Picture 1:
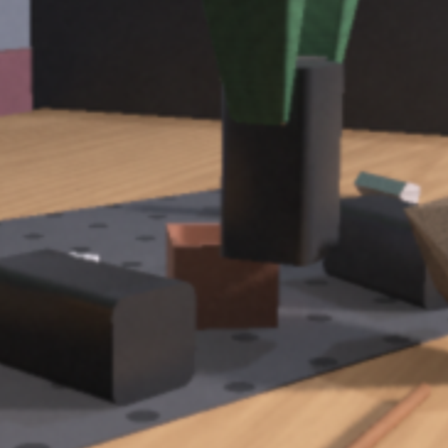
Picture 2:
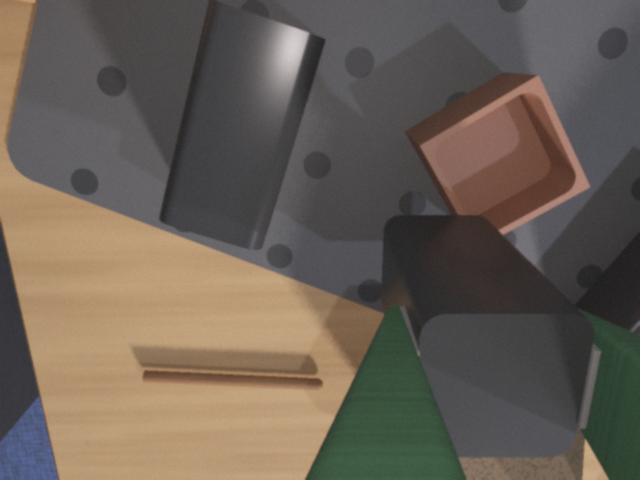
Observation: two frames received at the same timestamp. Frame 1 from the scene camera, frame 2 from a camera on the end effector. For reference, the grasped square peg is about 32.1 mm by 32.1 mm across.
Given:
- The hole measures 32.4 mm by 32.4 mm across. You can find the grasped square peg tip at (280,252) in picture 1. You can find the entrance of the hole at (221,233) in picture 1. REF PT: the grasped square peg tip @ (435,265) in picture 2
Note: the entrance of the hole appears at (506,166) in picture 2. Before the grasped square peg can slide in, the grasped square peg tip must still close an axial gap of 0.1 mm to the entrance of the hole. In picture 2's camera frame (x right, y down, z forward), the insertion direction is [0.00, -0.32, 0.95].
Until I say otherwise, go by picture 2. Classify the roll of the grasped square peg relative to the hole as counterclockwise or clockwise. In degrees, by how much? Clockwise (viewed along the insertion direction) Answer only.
Clockwise, 32°
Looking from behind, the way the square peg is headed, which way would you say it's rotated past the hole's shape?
Clockwise.
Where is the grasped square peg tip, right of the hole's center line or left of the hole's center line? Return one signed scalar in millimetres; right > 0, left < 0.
-18.3
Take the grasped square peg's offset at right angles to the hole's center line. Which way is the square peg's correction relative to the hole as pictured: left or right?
Right
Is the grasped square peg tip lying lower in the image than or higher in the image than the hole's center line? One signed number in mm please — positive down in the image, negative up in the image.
30.3
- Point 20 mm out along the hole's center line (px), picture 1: (221,178)
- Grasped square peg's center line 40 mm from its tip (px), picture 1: (282,132)
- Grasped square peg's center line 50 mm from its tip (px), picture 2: (481,353)
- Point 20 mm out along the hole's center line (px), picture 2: (532,182)
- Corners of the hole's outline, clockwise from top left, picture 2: (429,148), (534,85), (581,184), (480,240)
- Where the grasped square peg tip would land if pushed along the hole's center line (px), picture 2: (434,265)
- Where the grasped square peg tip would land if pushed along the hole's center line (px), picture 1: (280,252)
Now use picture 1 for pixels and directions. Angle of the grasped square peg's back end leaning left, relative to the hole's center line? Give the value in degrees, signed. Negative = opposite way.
0
